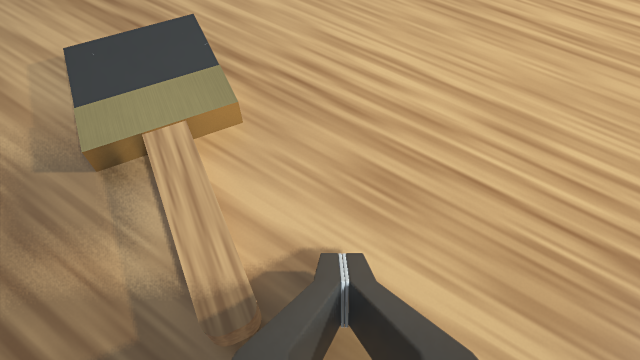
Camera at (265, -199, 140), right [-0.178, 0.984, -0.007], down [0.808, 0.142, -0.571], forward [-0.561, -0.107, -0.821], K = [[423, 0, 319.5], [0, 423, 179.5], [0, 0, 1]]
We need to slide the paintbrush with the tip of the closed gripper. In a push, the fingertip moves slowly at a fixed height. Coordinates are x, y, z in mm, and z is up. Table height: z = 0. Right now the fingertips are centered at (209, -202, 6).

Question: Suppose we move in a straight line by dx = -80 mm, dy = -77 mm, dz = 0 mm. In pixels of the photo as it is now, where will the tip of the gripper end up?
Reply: (202, 83)

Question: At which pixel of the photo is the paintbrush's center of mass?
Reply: (163, 121)

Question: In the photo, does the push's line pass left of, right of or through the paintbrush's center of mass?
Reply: Right of it

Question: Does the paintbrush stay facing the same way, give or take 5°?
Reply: No.

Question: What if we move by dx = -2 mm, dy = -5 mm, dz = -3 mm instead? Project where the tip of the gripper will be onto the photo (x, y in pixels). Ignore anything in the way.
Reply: (326, 268)

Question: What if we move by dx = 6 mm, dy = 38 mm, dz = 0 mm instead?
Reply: (456, 311)
